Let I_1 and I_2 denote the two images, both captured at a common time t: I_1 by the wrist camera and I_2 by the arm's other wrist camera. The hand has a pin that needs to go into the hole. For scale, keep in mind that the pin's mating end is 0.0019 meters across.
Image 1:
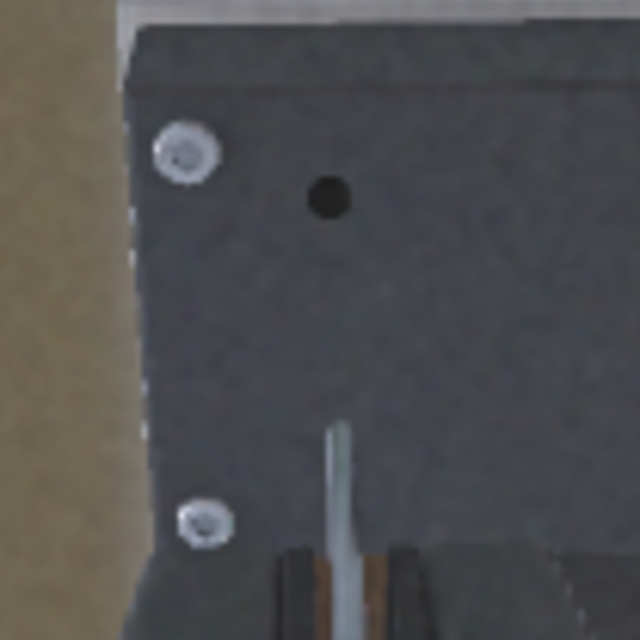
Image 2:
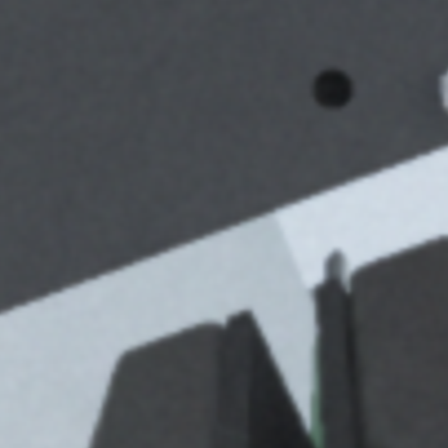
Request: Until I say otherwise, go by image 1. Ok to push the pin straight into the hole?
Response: Yes. It's lined up and straight, so push it straight in.
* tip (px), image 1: (338, 418)
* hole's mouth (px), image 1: (329, 198)
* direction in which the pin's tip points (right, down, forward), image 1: [-0.01, -0.56, 0.83]
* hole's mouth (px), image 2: (332, 89)
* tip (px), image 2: (336, 250)
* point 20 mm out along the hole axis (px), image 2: (332, 151)
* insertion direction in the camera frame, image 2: [0.03, -0.43, 0.90]
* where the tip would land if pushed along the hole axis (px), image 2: (335, 91)
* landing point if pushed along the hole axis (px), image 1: (327, 195)

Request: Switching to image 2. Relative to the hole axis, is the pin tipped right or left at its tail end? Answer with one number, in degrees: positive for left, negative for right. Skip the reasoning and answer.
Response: 0
